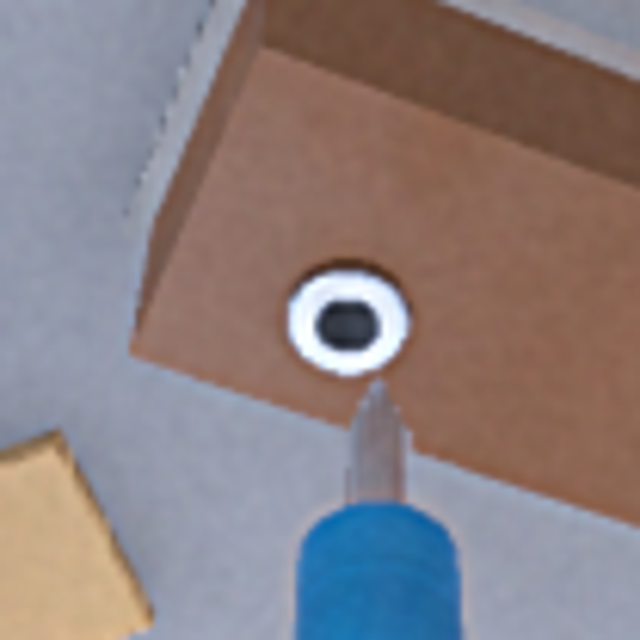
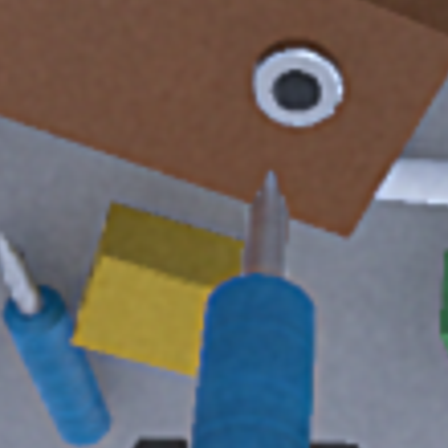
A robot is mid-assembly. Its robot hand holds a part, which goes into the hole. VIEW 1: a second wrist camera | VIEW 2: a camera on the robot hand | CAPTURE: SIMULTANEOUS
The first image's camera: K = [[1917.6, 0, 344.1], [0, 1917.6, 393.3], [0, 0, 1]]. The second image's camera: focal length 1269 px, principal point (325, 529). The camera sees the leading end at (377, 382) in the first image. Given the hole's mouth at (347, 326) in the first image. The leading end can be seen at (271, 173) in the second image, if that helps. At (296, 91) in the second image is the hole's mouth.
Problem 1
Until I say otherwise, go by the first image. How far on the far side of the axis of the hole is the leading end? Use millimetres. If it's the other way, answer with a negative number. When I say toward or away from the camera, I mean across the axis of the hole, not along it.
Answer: -3

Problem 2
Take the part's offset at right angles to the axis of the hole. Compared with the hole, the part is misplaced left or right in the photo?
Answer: Right
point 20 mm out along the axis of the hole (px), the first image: (345, 468)
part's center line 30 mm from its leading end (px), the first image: (378, 637)
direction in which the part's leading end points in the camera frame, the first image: [0.01, -0.59, 0.81]
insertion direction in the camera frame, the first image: [0.01, -0.59, 0.81]
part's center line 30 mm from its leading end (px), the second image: (256, 369)
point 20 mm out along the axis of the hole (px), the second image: (289, 205)
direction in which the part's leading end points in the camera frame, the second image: [0.03, -0.82, 0.57]
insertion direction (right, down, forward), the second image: [0.03, -0.82, 0.57]
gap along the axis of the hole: 12 mm
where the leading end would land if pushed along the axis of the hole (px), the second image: (276, 108)
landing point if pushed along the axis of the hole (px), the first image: (376, 302)

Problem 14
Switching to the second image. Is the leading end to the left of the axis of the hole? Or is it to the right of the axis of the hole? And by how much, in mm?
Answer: left, 2 mm
